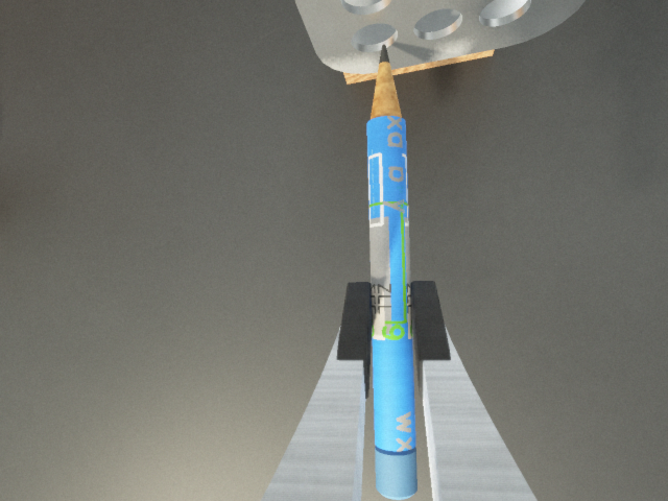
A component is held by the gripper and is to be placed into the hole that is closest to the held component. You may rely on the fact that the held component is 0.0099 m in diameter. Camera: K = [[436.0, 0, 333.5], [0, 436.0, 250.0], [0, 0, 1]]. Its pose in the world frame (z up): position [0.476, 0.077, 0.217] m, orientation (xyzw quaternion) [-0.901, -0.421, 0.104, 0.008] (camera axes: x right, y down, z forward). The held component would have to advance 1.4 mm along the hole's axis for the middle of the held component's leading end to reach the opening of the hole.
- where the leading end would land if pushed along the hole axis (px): (383, 40)

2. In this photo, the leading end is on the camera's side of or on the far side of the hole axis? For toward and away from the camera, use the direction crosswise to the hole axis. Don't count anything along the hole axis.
far side

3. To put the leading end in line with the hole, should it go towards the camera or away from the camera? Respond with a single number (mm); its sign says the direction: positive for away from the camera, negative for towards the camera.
-1.7

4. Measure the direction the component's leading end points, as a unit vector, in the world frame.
[-0.78, 0.62, 0.02]
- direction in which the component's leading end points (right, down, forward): [-0.02, -1.00, 0.08]

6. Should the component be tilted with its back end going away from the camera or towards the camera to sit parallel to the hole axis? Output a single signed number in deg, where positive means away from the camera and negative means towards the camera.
-1

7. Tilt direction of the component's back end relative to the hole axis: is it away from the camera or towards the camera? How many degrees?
1° away

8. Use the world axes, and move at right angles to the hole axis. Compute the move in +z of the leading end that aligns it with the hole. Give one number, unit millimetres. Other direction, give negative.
1.7
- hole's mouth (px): (374, 38)

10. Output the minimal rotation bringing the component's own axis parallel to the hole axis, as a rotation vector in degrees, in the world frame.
[-1, -1, 6]
